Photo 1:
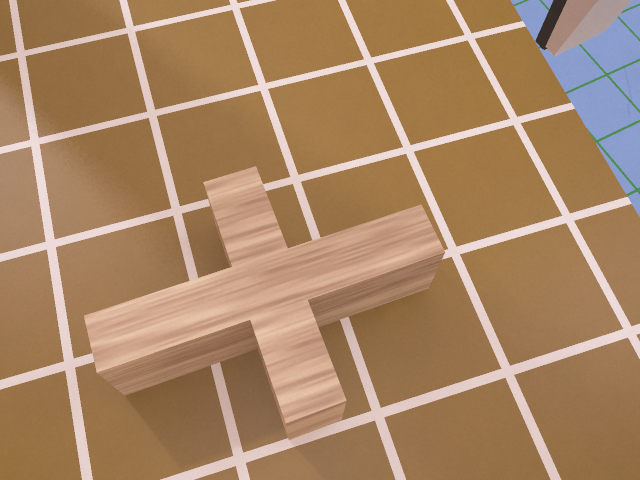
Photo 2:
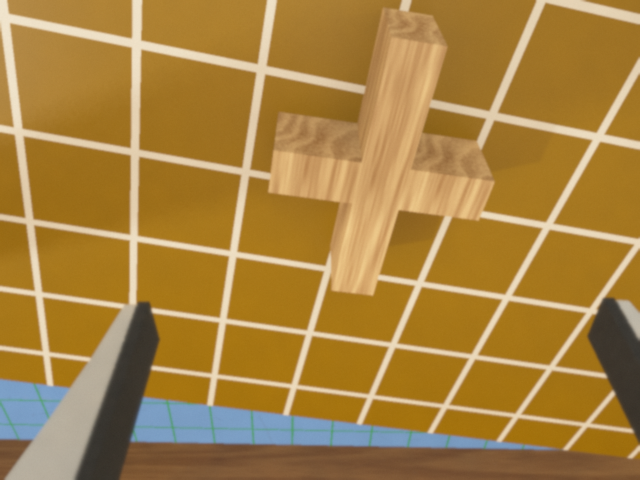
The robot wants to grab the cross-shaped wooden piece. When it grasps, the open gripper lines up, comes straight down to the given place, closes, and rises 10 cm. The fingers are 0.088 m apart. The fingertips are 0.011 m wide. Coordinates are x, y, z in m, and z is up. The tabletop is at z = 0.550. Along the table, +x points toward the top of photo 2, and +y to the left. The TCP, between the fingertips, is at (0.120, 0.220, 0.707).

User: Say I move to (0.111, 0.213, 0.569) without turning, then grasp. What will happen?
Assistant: It's held firmly, and lifts cleanly.

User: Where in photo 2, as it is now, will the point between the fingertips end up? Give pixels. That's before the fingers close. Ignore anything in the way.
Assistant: (366, 83)

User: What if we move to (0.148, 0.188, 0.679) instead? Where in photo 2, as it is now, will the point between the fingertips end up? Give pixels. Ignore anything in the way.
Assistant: (528, 127)

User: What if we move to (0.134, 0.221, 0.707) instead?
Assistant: (374, 264)

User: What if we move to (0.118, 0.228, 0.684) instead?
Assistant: (333, 253)

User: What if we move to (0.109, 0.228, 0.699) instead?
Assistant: (334, 325)
